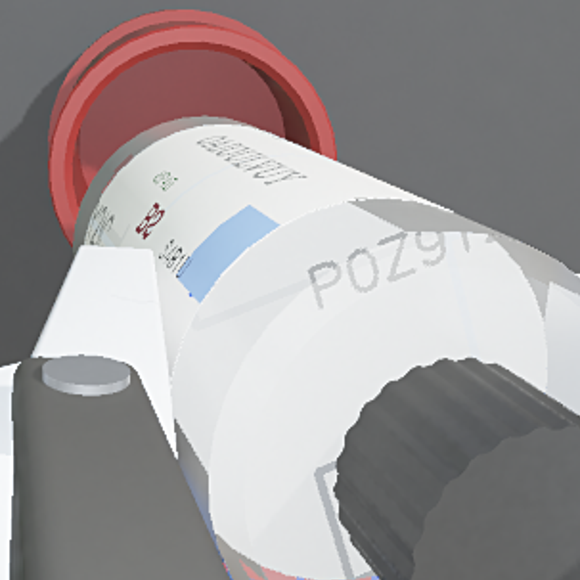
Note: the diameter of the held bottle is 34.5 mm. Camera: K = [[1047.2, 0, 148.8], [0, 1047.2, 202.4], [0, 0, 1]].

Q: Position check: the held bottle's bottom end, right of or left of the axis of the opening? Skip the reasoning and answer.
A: left
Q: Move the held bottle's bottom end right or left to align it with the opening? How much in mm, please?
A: right, 1 mm
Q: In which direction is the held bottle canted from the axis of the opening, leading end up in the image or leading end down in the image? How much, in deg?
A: up, 0.9°
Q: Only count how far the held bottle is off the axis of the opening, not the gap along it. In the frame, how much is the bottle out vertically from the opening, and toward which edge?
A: 5 mm, toward the bottom edge
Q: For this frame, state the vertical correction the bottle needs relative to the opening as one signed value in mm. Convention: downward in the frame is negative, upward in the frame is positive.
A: +5 mm
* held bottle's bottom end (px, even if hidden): [195, 239]
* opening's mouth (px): [193, 172]
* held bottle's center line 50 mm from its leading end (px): [336, 369]
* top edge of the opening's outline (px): [194, 49]
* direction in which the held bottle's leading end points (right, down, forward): [-0.21, -0.20, 0.96]
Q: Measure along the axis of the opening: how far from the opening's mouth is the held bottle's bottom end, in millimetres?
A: Hard to tell from nearly end-on: about 17 to 35 mm. A side view would settle it.
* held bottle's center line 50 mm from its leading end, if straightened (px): [235, 365]
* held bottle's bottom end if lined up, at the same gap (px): [205, 200]
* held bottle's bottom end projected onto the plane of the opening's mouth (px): [185, 206]
